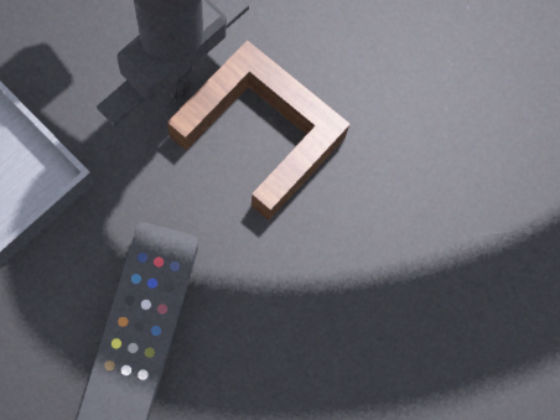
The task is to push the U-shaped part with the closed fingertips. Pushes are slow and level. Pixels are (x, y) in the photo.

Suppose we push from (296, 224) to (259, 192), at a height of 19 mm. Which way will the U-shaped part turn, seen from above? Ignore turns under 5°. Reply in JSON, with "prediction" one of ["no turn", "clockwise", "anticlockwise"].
{"prediction": "clockwise"}
